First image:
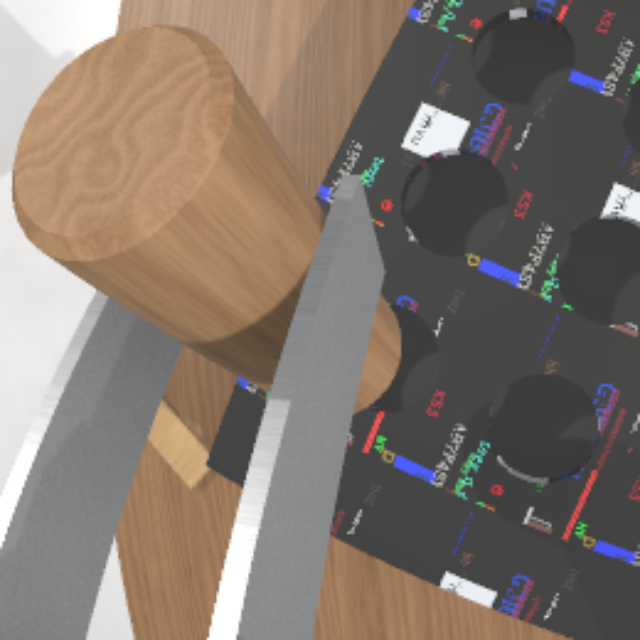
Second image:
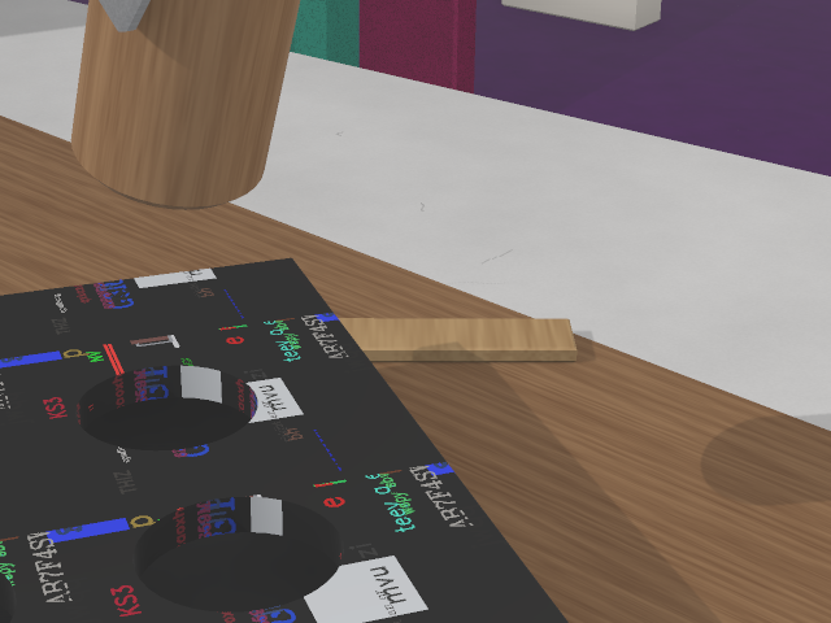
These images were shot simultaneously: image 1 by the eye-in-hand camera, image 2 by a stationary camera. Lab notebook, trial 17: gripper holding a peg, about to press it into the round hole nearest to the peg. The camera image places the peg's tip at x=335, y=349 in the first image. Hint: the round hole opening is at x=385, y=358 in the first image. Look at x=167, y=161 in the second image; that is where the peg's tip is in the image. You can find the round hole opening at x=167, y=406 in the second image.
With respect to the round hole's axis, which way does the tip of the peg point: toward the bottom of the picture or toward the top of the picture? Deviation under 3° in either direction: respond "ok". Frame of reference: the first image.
Down
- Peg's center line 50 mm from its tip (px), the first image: x=241, y=264
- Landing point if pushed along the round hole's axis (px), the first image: x=384, y=344
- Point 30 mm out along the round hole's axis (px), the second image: x=158, y=249

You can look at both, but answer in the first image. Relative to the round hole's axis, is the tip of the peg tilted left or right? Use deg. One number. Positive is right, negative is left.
+1.1

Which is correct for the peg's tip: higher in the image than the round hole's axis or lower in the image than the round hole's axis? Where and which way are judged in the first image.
Higher

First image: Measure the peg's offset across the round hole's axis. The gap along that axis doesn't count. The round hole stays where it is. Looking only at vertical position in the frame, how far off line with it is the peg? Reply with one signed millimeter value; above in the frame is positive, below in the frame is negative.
+3.8 mm
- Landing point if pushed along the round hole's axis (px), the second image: x=180, y=413
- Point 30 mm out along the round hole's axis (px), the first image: x=356, y=363

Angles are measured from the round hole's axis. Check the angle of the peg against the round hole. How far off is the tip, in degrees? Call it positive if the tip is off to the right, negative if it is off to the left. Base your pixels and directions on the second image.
-10.5°

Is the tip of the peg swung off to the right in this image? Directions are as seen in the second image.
No.
